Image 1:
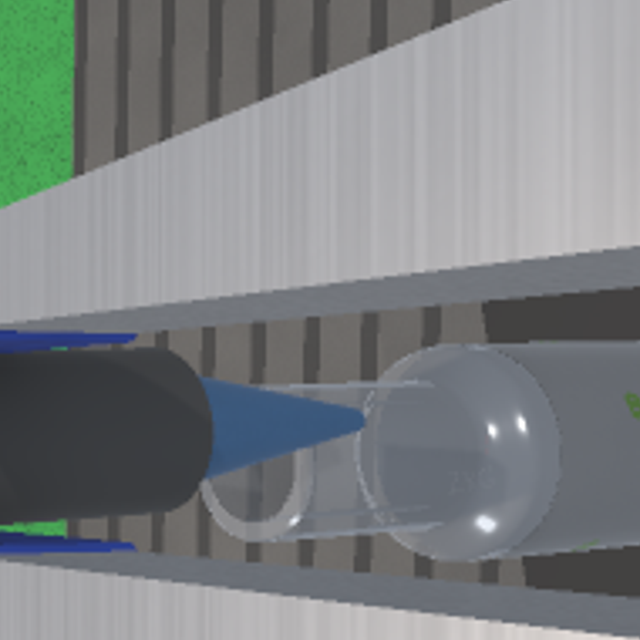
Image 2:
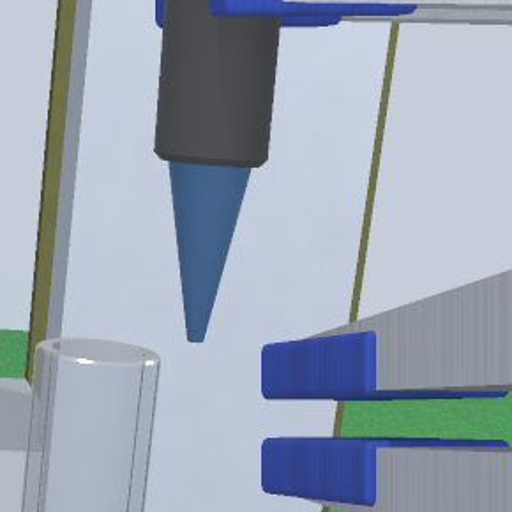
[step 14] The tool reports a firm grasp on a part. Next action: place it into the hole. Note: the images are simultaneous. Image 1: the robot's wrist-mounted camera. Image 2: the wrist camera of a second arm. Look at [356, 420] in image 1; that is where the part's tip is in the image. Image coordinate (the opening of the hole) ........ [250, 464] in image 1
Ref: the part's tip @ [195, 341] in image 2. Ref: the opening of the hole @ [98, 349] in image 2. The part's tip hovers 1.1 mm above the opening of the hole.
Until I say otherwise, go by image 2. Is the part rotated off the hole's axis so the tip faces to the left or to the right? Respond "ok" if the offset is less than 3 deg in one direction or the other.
ok
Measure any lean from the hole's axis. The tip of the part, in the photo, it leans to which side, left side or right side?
right
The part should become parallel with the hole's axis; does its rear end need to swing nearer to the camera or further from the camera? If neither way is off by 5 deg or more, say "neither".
neither
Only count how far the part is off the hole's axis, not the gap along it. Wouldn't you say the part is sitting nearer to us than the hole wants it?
No
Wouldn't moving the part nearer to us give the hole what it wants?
Yes
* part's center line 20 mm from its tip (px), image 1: [204, 427]
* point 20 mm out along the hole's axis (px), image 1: [109, 472]
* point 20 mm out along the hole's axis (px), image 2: [113, 202]
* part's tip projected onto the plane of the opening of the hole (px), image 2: [194, 348]
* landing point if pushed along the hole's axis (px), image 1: [363, 419]
